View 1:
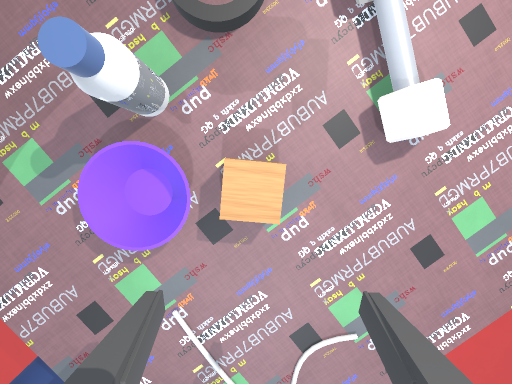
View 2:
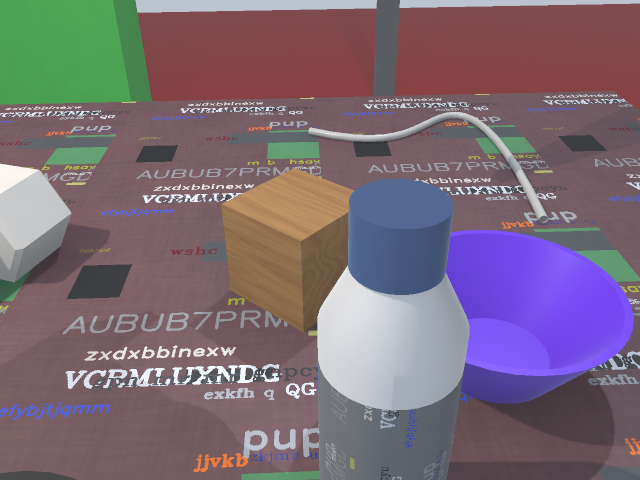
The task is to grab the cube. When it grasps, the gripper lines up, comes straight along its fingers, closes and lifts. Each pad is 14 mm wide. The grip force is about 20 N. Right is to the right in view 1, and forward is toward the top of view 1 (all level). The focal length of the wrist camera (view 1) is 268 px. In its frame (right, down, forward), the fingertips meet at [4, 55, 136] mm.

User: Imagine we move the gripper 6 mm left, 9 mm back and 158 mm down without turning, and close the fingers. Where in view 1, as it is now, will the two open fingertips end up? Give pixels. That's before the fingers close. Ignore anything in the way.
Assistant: [203, 231] and [294, 232]

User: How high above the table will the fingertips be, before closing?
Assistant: 23 mm

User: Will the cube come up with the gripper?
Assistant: No.

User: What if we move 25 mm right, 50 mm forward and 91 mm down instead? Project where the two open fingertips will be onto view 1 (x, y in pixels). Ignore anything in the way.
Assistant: [226, 183] and [347, 185]

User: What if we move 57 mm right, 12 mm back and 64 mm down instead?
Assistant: [268, 268] and [398, 269]

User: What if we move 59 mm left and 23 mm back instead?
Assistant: [48, 344] and [245, 344]
